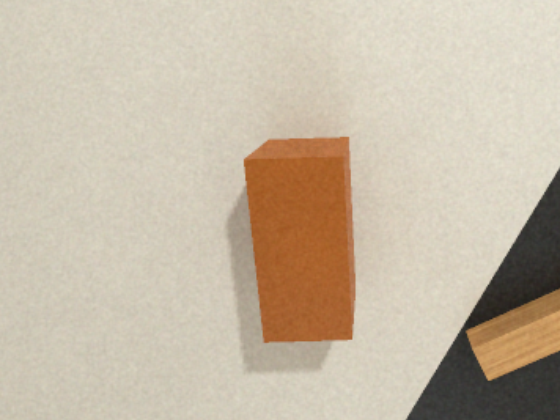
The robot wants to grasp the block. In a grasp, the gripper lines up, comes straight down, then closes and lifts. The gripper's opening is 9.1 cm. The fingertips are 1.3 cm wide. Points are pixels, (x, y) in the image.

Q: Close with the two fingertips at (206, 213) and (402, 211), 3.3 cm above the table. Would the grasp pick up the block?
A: Yes
